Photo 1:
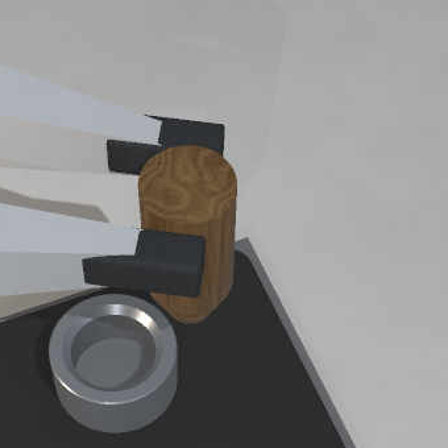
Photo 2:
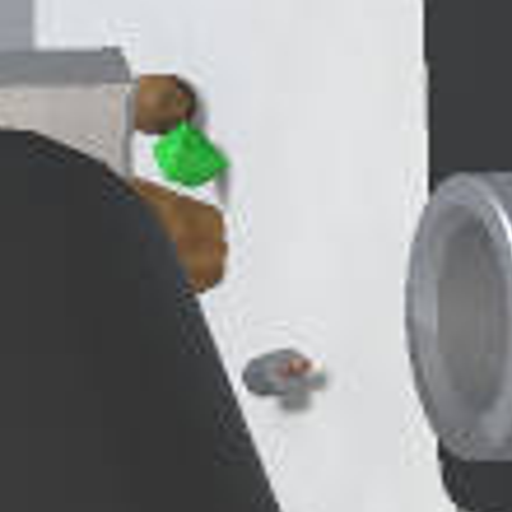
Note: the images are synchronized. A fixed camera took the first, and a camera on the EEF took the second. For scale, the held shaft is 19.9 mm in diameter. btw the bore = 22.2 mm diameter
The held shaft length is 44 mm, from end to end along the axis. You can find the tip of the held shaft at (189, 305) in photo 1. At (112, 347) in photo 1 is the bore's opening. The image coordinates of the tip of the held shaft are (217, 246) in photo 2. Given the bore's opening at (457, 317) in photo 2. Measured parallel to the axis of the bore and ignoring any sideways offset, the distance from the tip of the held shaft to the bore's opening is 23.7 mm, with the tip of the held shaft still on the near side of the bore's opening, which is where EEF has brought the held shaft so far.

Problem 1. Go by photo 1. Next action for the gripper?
Shift the held shaft 19.6 mm left and 3.9 mm to the far side. Then push it straight in.

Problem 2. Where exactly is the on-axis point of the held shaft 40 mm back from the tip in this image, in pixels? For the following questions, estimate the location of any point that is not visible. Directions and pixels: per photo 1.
(187, 197)

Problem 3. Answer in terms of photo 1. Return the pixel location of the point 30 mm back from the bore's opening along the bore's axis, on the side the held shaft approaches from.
(105, 280)

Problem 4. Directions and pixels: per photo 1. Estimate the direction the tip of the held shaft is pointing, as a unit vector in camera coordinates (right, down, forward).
[0.01, 0.42, 0.91]

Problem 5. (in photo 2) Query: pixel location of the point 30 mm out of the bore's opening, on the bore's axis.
(199, 325)

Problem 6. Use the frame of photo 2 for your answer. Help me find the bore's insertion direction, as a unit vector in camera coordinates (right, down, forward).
[1.00, -0.03, 0.02]

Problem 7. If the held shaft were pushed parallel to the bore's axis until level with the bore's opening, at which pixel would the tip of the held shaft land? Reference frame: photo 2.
(399, 241)

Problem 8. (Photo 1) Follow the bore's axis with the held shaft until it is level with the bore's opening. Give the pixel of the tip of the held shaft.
(189, 356)
